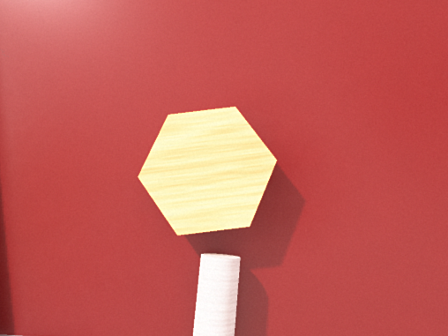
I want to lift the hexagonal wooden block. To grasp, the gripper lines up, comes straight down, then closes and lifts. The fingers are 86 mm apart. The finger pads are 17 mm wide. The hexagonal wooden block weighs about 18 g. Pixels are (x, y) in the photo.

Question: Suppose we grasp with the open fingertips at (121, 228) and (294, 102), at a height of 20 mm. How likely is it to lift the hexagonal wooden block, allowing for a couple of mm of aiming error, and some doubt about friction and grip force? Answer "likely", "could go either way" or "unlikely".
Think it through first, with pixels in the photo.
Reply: Way in: clear.
Between the pads: nothing. They close 7 mm short of it.
Answer: unlikely
